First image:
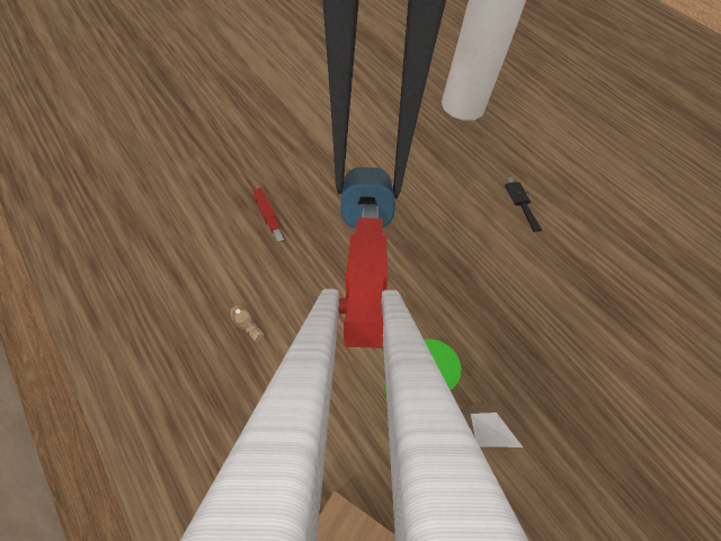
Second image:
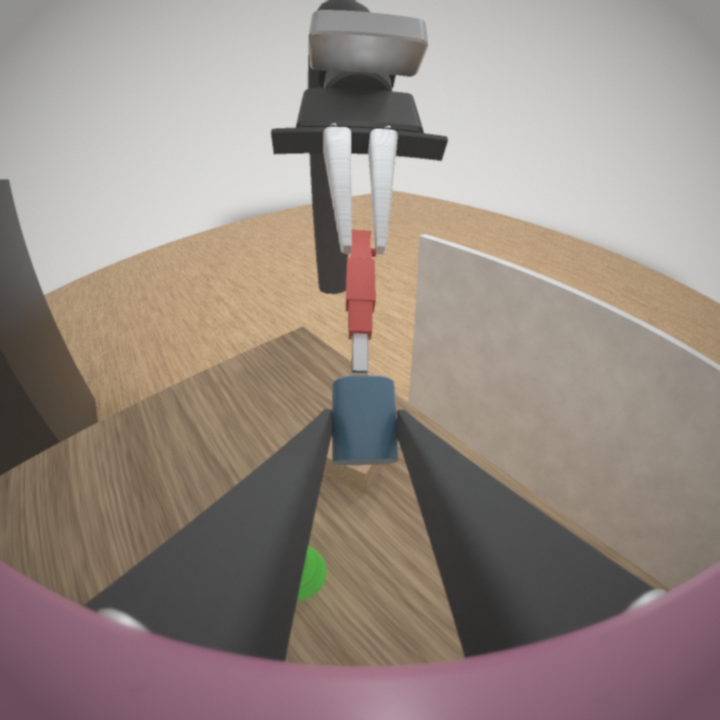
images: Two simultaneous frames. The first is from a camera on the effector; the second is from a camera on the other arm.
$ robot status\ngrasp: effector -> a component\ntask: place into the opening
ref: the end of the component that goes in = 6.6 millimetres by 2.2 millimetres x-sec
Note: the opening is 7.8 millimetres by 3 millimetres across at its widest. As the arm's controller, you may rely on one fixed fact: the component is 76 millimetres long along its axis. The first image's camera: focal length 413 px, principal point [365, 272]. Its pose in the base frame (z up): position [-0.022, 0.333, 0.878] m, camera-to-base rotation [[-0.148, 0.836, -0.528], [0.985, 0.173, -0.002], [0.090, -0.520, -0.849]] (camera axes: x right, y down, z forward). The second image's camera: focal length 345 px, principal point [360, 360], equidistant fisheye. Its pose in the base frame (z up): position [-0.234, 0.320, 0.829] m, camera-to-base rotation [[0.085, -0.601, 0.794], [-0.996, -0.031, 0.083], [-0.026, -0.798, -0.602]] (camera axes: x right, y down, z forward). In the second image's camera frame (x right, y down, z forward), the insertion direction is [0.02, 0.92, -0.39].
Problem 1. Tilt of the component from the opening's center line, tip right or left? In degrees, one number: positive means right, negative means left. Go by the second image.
-1.5
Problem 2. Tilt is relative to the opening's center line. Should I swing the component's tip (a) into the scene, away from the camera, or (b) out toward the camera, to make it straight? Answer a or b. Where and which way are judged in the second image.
a
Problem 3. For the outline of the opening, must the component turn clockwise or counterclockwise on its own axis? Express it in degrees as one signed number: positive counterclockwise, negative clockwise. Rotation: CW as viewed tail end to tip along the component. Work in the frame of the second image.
0.0
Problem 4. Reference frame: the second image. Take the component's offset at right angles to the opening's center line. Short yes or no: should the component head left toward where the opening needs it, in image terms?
No
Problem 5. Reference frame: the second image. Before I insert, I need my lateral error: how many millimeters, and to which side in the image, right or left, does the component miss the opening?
1 mm, left
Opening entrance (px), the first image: [367, 201]
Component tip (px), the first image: [370, 206]
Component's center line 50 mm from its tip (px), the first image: [366, 277]
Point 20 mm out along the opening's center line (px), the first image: [367, 218]
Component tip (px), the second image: [360, 371]
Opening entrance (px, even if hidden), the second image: [364, 380]
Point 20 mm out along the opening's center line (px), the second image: [362, 332]
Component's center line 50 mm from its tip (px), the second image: [360, 273]
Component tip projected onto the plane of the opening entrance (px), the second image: [360, 381]
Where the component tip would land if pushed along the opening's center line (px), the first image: [370, 203]
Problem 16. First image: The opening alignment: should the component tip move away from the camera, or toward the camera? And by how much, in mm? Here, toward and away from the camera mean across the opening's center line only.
Toward, 1 mm
